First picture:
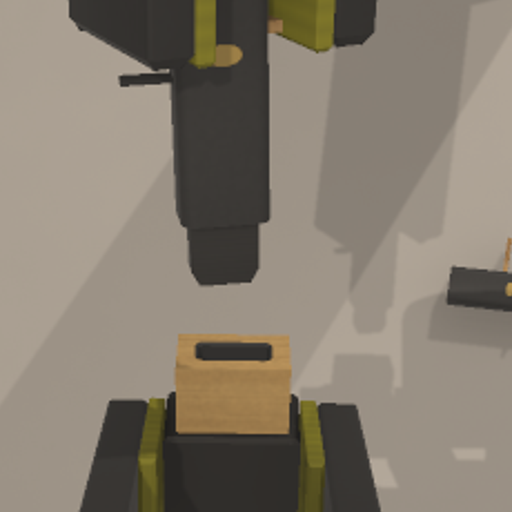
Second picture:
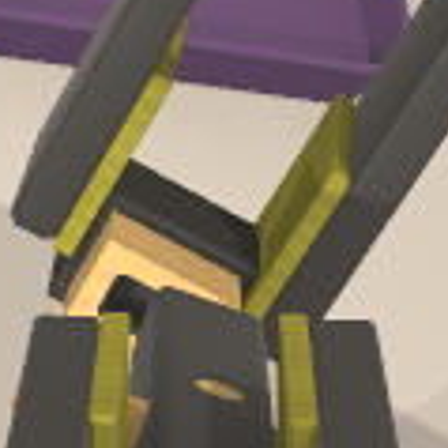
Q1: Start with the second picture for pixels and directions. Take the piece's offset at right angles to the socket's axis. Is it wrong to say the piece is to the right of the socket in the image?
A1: No

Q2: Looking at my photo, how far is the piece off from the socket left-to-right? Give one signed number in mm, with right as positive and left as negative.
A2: +4.0 mm

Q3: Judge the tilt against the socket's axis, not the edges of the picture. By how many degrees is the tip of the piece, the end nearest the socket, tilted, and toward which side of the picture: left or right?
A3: 2° to the left

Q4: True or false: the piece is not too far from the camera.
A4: True

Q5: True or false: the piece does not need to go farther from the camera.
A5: False

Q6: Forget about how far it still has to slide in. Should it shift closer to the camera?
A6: No

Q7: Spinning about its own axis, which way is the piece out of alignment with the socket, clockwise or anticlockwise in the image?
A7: It's out anticlockwise.

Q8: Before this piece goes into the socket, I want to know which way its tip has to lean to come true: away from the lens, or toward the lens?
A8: Away from the lens

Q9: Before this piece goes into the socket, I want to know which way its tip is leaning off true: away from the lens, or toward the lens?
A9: Toward the lens
